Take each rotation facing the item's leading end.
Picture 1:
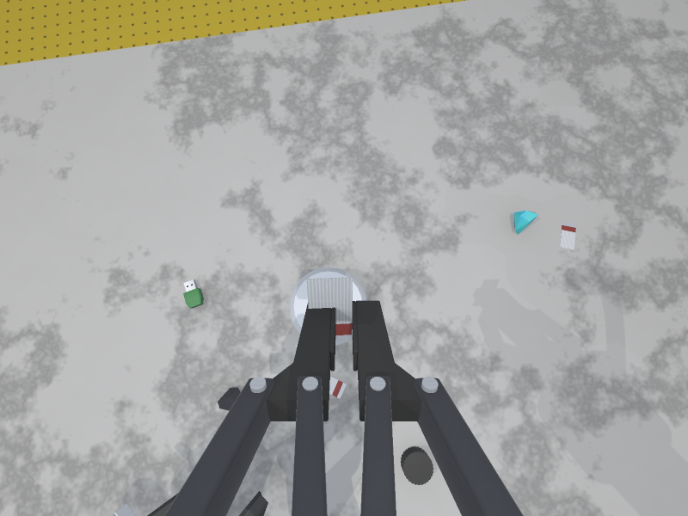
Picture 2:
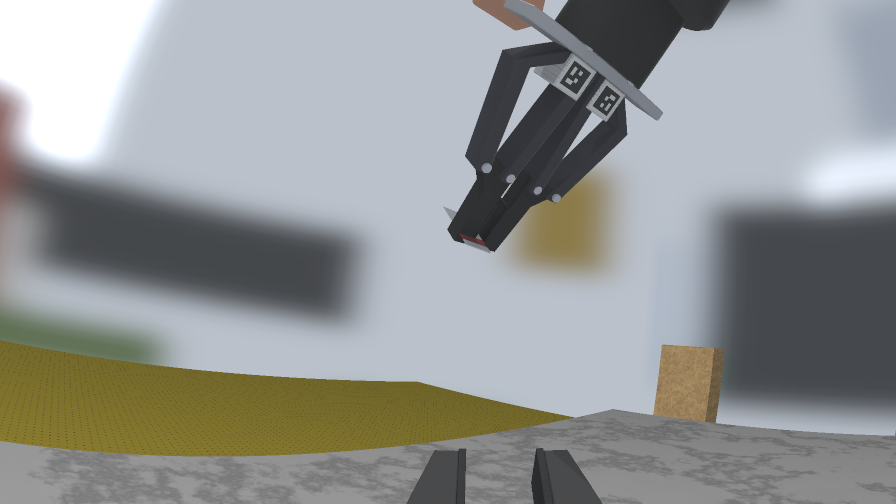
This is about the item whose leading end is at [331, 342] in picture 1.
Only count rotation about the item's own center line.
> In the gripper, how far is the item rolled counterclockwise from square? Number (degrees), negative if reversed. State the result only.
-4
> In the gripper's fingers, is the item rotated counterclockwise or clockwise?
Clockwise
